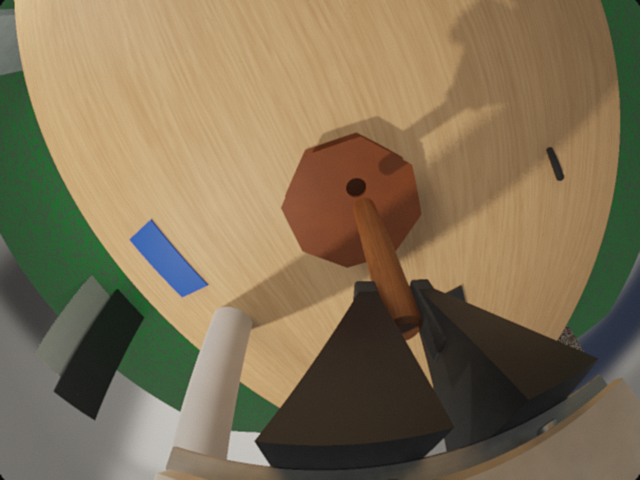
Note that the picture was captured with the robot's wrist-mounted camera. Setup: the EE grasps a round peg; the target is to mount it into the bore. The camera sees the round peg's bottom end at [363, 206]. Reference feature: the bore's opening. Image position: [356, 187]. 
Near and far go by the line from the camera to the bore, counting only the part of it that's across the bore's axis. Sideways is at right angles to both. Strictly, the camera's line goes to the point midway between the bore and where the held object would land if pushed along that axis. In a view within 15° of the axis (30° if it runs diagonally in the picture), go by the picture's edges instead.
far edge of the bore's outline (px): [359, 196]
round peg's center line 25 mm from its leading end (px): [370, 227]
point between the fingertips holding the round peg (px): [391, 291]
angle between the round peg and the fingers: 9°
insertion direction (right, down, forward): [0.00, -0.54, 0.84]
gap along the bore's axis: 32 mm
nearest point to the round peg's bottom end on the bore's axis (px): [363, 206]
